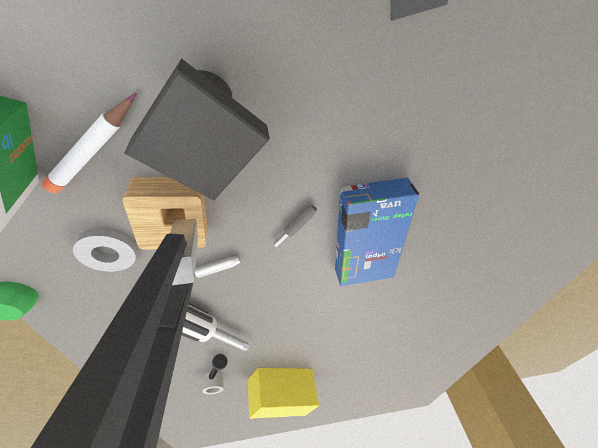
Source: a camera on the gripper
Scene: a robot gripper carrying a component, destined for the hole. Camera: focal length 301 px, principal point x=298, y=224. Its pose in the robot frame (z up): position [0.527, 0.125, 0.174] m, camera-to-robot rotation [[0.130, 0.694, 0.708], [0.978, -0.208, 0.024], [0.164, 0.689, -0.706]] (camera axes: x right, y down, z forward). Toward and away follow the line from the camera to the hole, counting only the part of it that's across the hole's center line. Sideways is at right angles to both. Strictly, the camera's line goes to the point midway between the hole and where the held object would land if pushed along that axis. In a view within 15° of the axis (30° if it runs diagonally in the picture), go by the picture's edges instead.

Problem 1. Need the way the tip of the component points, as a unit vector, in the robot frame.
[0.40, -0.18, -0.90]
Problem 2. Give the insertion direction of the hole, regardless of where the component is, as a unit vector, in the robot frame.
[0.00, 0.00, -1.00]
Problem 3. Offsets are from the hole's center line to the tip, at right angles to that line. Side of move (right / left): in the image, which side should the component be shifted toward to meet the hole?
Left
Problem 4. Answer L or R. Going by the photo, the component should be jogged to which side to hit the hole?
L
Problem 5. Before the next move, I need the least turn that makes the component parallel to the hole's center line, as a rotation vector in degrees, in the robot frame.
[11, 24, 0]
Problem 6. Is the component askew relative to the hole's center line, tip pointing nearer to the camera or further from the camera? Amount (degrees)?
26 degrees further
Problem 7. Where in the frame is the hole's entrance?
x=173, y=217
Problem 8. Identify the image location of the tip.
x=186, y=229
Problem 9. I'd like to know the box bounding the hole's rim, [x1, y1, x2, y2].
[160, 209, 186, 225]
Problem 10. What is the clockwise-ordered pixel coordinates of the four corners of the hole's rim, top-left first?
x=160, y=209, x=183, y=209, x=186, y=225, x=163, y=225
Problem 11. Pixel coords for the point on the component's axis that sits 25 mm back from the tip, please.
x=183, y=243
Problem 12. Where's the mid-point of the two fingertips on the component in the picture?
x=182, y=255
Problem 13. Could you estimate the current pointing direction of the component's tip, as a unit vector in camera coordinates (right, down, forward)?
[-0.27, -0.31, 0.91]
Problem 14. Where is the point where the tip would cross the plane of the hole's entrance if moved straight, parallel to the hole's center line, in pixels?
x=188, y=217
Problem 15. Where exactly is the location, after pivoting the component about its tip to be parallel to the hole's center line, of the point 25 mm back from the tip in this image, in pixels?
x=181, y=260
